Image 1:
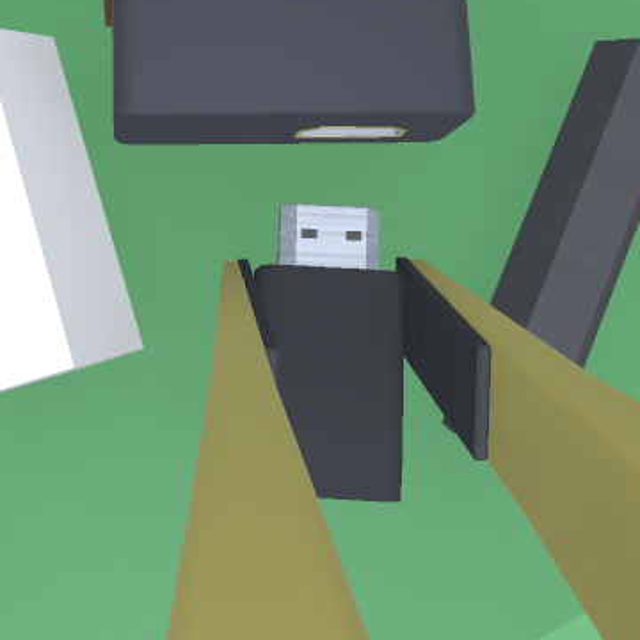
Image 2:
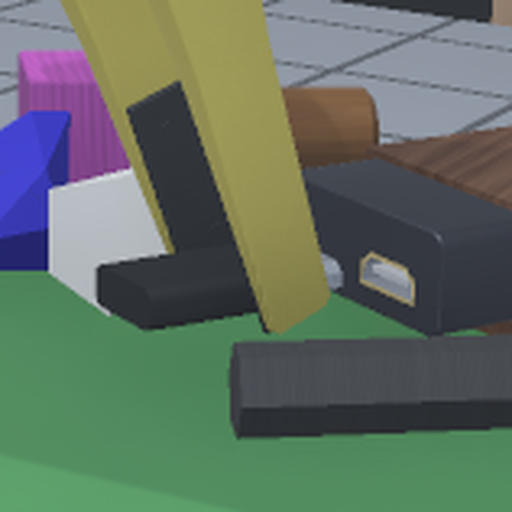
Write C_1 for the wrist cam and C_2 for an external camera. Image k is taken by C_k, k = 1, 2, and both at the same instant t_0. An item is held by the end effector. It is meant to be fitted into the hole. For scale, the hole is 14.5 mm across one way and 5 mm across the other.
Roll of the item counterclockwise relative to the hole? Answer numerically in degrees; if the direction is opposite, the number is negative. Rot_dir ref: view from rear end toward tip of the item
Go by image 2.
2
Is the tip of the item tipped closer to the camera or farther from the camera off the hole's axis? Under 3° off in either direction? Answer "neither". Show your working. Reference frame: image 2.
Tip at (322, 265)
30 mm back along its center line: (173, 289)
If it were straight, that would be at (179, 291)
The difference has a component of 6.0 px farther from the camera
At about 3.02 px/mm, that's 6.0 / 3.02 = 2.0 mm
Its rear end leans asin(2.0 / 30) = 4° that way, so its tip points closer to the camera
Final answer: closer
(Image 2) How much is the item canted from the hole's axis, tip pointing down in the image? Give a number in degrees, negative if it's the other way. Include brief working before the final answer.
Tip at (322, 265)
30 mm back along its center line: (173, 289)
If it were straight, that would be at (179, 291)
The difference has a component of 2.8 px up in the image
At about 5.81 px/mm, that's 2.8 / 5.81 = 0.5 mm
Its rear end leans asin(0.5 / 30) = 1° that way, so its tip points down in the image
Final answer: 1
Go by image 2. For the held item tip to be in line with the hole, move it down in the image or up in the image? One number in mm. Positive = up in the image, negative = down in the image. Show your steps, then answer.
Tip at (322, 265), hole at (387, 277)
Gap along the axis ≈ 11.6 mm
Pushed straight in, it lands at (374, 255)
Its miss has a component of 23.4 px up in the image
Scale that way ≈ 5.46 px/mm
Offset = 23.4 / 5.46 = 4.3 mm
Final answer: -4.3
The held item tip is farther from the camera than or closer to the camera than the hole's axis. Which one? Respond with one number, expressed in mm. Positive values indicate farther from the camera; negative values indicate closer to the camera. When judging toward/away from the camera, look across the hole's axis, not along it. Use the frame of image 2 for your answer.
3.0
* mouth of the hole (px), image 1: (351, 132)
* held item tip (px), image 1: (329, 207)
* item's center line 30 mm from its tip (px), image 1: (325, 421)
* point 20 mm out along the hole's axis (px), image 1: (358, 266)
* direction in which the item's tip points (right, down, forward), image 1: [0.06, -0.98, 0.19]
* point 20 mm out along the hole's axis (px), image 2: (297, 294)
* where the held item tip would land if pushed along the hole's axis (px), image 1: (325, 128)
